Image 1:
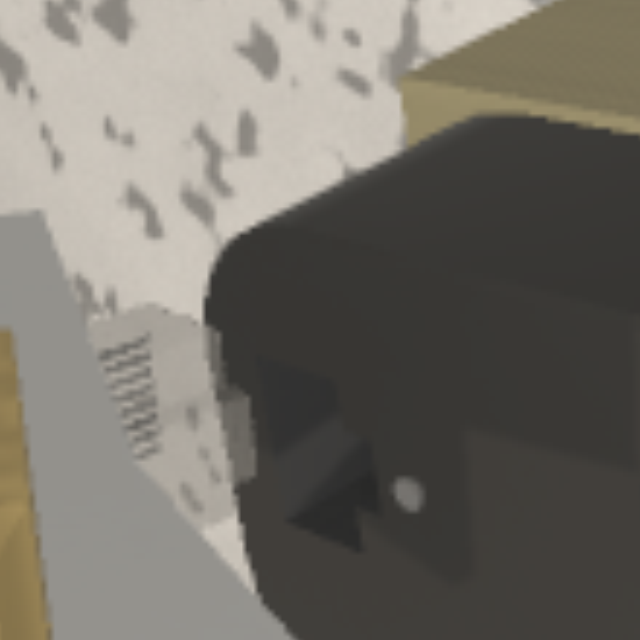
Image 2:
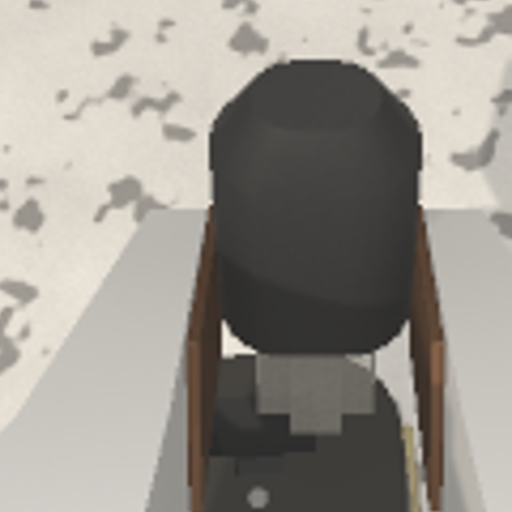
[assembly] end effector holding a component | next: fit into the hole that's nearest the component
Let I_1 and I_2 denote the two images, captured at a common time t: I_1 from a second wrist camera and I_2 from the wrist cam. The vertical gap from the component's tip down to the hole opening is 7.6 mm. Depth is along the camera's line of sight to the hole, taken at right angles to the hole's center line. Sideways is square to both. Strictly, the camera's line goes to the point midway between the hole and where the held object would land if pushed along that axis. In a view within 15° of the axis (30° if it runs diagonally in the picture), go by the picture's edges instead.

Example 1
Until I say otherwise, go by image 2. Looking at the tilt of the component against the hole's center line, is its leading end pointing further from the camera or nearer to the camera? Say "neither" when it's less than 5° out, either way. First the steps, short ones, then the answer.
If it were straight, the component would be seen about 28° from end-on
It's seen about 31° from end-on
Its rear end leans 31 - 28 = 3° further from the camera, so its leading end points nearer to the camera
Answer: neither

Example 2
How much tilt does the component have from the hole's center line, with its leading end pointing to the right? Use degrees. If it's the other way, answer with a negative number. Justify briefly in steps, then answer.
Leading end at [315, 385]
30 mm back along its center line: [315, 208]
If it were straight, that would be at [284, 225]
The difference has a component of 34.8 px to the right
At about 11.17 px/mm, that's 34.8 / 11.17 = 3.1 mm
Its rear end leans asin(3.1 / 30) = 6° that way, so its leading end points to the left
Answer: -6

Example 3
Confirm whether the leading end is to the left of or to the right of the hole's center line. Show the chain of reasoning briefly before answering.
Leading end at [315, 385], hole at [259, 424]
Gap along the axis ≈ 7.6 mm
Pushed straight in, it lands at [322, 419]
Its miss has a component of 62.5 px to the right
Scale that way ≈ 9.43 px/mm
Offset = 62.5 / 9.43 = 6.6 mm
Answer: right

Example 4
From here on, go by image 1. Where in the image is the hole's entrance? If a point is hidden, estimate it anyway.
[309, 454]

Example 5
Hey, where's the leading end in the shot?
[195, 406]

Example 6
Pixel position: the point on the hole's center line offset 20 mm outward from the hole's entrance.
[53, 602]

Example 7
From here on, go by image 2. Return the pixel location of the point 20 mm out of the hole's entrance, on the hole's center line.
[234, 330]

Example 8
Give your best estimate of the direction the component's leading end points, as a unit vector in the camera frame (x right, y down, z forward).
[0.00, 0.70, 0.72]

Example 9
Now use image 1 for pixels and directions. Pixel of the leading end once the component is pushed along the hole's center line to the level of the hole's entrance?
[290, 354]

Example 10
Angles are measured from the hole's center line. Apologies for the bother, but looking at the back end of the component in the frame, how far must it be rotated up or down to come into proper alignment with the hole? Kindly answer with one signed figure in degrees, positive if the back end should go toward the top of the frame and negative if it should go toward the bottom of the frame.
-6°

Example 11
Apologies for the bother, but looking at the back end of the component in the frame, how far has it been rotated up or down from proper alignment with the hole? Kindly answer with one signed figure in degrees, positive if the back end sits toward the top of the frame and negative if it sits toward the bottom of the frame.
+6°
